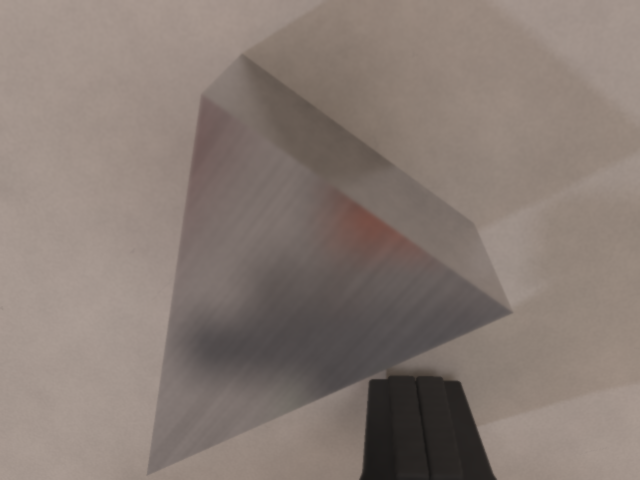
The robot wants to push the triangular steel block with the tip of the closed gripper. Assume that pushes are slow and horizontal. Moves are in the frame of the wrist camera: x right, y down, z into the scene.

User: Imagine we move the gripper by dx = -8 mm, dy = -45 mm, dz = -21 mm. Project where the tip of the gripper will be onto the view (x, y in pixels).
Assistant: [391, 230]

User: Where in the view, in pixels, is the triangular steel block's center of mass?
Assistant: [291, 263]

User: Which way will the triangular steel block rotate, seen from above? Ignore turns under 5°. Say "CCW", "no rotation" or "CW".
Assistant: CCW
